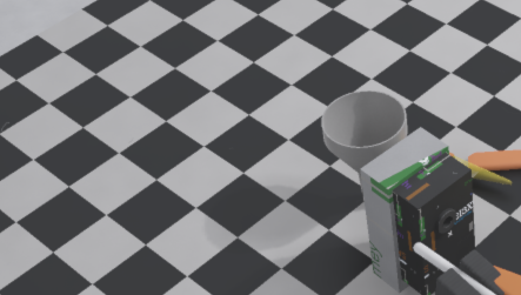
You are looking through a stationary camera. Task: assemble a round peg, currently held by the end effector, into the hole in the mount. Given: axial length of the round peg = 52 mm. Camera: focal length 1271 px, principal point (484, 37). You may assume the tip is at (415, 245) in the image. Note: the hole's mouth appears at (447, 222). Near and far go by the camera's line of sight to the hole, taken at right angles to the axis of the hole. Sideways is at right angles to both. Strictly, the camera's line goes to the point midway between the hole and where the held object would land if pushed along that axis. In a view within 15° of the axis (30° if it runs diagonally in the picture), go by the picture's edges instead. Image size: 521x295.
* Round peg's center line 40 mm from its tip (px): (475, 287)
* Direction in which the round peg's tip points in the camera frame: [-0.73, -0.39, 0.57]
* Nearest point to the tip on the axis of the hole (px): (448, 222)
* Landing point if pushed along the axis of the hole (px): (414, 244)
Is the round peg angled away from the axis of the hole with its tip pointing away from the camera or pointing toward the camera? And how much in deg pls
Away, 1 degree
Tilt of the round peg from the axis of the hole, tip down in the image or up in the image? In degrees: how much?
Down, 2 degrees
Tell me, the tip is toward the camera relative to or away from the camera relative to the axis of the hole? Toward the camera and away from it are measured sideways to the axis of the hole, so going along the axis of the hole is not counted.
Toward
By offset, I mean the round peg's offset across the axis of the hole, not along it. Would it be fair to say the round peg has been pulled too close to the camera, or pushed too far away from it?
pulled
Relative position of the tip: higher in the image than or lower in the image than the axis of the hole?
Lower
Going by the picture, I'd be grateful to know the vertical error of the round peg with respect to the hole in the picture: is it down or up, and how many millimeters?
Down, 18 mm
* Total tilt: 2 degrees
